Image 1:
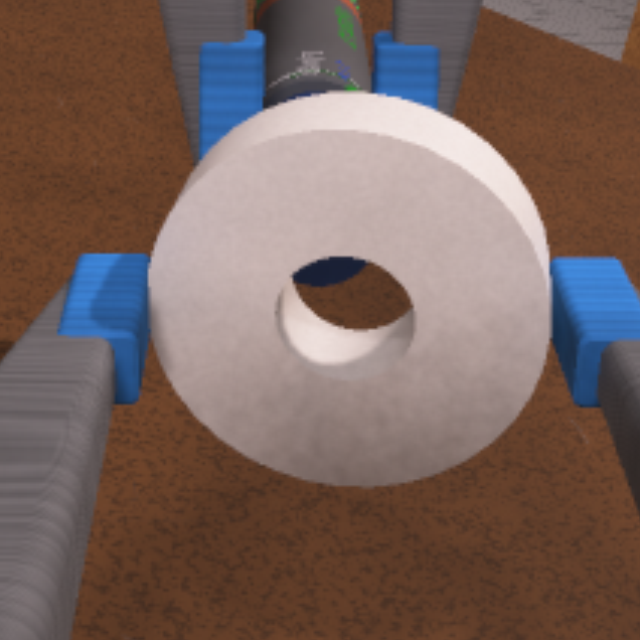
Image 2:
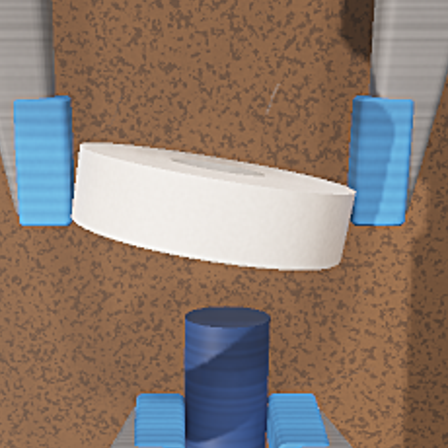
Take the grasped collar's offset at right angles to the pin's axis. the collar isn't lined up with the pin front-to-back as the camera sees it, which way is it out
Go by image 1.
forward, toward the camera
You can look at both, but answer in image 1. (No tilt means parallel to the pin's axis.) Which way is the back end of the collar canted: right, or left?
It's canted left.
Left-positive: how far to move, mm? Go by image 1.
4.0 mm
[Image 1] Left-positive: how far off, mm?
-4.0 mm
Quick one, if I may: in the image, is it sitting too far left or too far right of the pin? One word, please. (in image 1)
right
